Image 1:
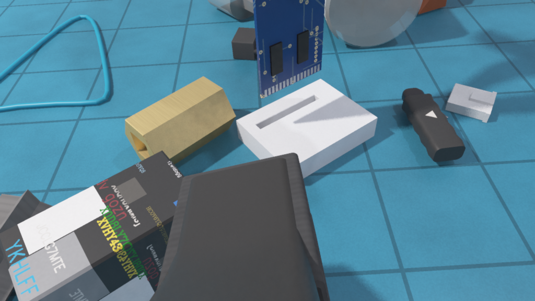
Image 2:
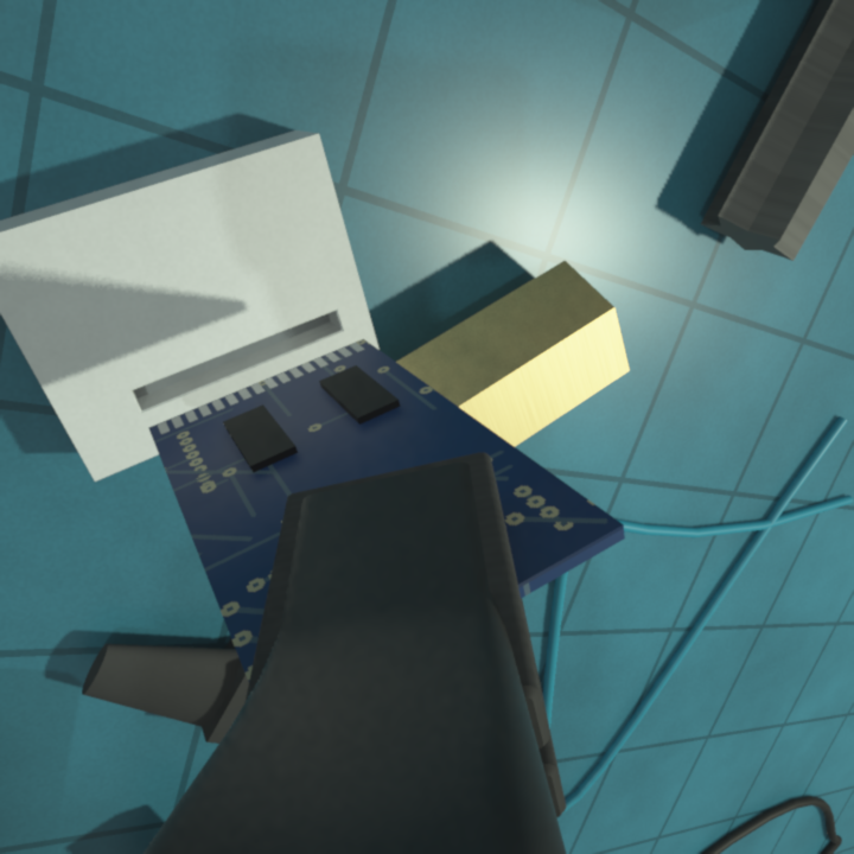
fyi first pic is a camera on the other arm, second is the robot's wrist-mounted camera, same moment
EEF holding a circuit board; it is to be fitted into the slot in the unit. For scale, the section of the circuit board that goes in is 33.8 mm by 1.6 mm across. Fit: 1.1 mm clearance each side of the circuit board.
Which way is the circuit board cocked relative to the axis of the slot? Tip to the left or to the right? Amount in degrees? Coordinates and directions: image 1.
0°

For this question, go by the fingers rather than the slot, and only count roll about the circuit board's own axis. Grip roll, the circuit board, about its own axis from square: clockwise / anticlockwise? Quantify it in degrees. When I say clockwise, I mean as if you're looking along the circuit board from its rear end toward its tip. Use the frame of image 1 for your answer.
Clockwise, 1°

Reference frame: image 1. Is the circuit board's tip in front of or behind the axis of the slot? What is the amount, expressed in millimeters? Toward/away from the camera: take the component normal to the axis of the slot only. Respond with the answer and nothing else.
In front, 0.9 mm

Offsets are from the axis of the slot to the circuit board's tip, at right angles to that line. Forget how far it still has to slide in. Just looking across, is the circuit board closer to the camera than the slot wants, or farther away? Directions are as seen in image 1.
closer

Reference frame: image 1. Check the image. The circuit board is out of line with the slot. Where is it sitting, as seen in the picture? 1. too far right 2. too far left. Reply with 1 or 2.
1

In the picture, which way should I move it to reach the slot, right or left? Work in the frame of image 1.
left
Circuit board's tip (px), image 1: [291, 83]
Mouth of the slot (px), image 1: [288, 110]
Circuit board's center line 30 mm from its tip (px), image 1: [291, 21]
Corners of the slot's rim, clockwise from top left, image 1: [255, 124], [314, 94], [319, 98], [260, 128]
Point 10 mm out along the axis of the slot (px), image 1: [288, 94]
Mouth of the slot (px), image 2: [242, 359]
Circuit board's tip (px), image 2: [262, 385]
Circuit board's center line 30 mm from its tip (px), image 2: [334, 471]
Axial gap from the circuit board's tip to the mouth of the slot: 16.8 mm
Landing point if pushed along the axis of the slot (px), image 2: [235, 352]
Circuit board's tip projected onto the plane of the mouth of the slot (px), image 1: [291, 112]
